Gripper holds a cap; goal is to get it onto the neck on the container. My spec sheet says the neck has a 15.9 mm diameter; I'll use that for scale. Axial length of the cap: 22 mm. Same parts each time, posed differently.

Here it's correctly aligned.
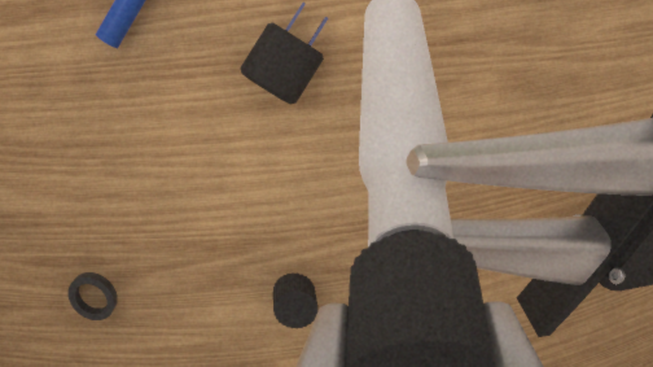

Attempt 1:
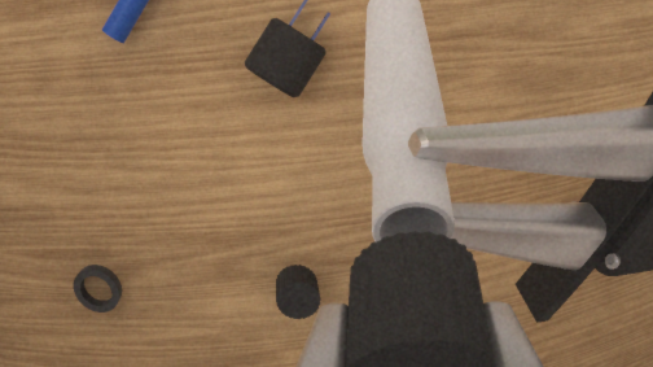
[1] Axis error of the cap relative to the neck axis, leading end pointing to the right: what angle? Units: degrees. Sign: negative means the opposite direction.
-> 0
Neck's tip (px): (413, 231)

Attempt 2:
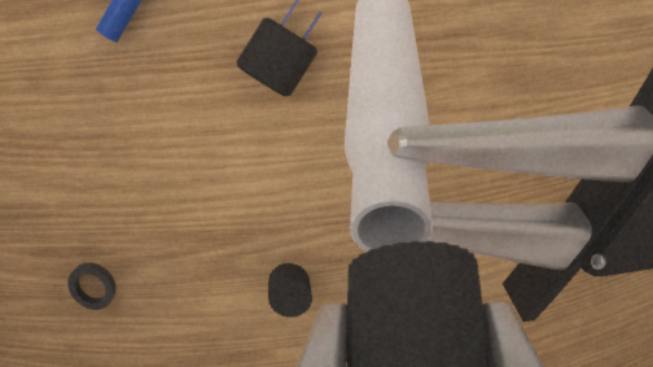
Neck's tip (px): (391, 230)

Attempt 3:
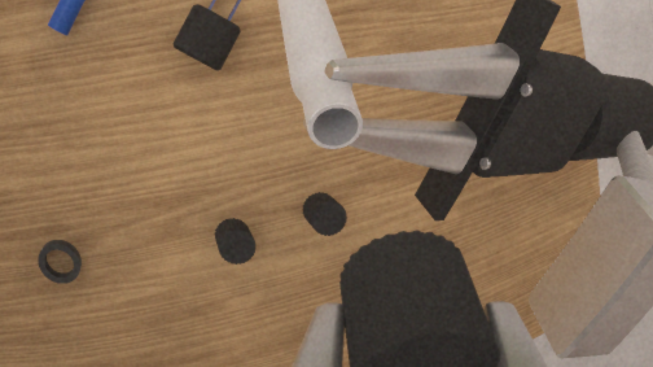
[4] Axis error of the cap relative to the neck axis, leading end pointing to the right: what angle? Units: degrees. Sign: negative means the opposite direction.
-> +4
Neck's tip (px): (335, 127)

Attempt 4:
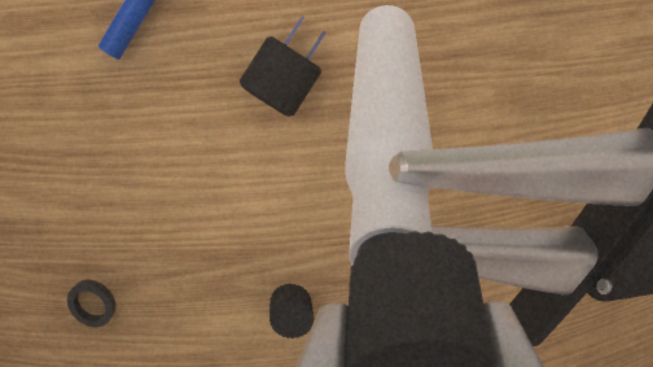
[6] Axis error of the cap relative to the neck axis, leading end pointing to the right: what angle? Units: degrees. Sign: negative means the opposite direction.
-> -1
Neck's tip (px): (391, 257)

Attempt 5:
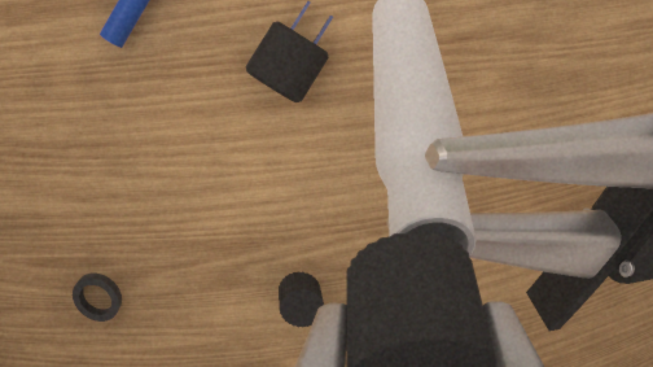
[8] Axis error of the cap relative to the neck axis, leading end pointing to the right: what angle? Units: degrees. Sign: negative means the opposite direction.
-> -2
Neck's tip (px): (433, 247)

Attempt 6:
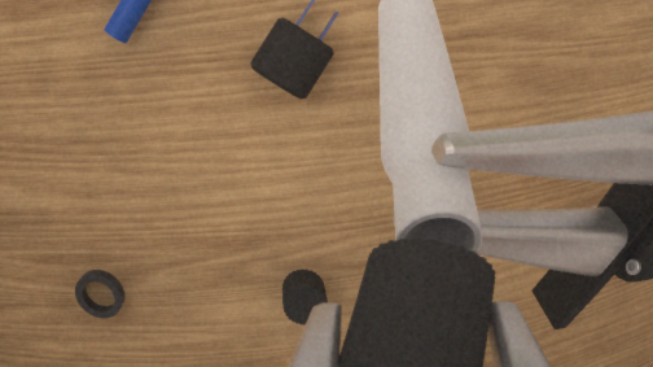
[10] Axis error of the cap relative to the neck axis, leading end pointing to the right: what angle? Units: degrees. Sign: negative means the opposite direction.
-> +15
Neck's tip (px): (439, 243)

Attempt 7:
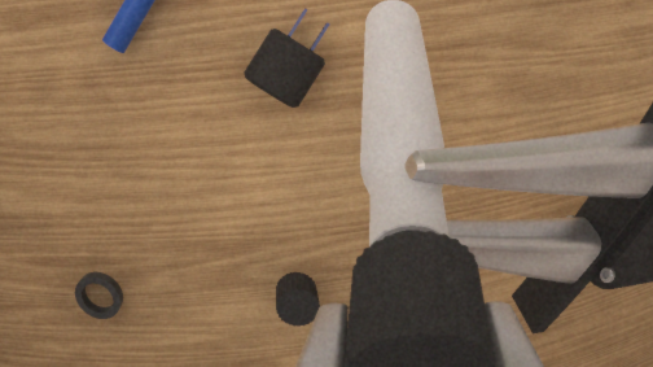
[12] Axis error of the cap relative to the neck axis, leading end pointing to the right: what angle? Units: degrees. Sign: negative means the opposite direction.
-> +1
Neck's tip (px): (410, 253)
